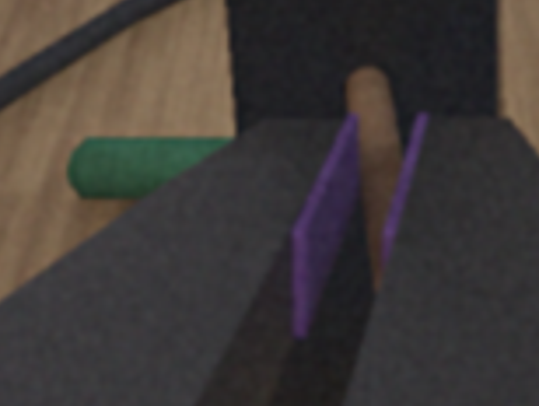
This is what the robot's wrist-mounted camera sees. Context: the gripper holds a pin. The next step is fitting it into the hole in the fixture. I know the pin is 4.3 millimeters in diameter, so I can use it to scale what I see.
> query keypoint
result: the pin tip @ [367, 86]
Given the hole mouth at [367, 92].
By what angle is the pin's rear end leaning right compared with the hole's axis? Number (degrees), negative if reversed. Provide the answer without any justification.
6

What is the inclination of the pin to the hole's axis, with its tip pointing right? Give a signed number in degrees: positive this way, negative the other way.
-6

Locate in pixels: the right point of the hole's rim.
[391, 92]

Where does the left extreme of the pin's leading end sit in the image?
[345, 87]

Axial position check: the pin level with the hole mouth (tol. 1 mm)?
yes

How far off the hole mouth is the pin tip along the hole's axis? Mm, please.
0.4 mm

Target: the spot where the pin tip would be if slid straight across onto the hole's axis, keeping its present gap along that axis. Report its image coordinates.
[367, 94]

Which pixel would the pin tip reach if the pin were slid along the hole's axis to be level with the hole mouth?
[367, 84]

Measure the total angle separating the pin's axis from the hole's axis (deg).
7°
